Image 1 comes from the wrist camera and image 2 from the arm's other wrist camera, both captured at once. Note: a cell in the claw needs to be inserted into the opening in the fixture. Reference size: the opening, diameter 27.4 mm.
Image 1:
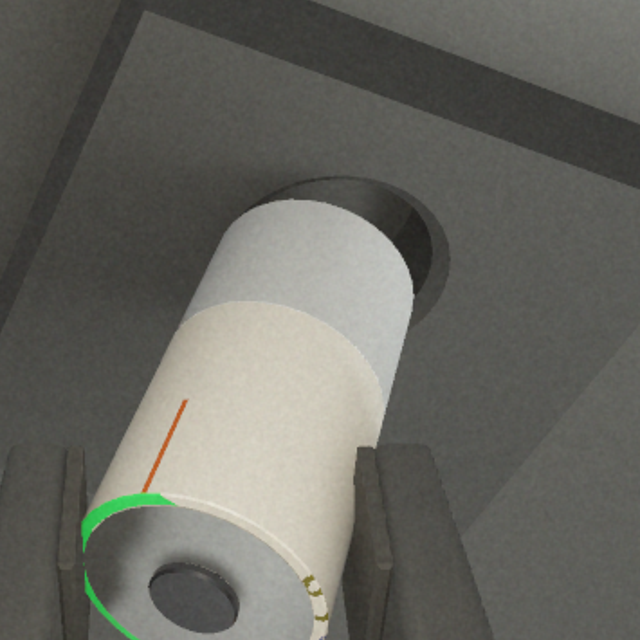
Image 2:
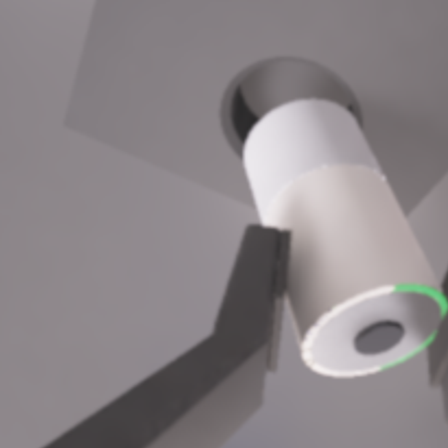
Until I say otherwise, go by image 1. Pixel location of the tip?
[312, 281]
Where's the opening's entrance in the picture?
[332, 271]
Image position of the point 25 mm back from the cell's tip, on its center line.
[262, 415]
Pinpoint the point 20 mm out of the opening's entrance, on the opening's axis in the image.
[349, 378]
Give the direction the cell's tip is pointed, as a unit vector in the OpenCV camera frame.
[0.32, -0.52, 0.79]
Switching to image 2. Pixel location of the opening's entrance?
[291, 124]
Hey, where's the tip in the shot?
[303, 150]
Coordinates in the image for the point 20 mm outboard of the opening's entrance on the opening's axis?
[283, 181]
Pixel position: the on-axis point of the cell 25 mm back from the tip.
[335, 230]
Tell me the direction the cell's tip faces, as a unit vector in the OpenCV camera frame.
[-0.29, -0.76, 0.58]
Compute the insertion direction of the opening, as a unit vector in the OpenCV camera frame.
[0.02, -0.75, 0.66]
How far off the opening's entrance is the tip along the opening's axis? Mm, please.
5.3 mm
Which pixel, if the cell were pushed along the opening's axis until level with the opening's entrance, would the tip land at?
[305, 136]
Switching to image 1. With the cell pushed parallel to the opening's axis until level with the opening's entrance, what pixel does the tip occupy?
[309, 255]
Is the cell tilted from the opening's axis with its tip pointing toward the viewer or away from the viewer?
Away
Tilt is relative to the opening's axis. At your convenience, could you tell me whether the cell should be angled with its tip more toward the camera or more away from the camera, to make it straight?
Toward
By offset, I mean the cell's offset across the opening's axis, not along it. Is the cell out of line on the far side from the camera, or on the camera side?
On the camera side, 3.2 mm.
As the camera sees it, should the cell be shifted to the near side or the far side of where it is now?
the far side
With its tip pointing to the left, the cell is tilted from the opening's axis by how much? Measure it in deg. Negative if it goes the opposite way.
-17.9
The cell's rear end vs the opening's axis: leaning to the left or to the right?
Left
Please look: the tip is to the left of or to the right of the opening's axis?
Left
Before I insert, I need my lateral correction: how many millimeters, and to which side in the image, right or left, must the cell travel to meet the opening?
2.7 mm, right
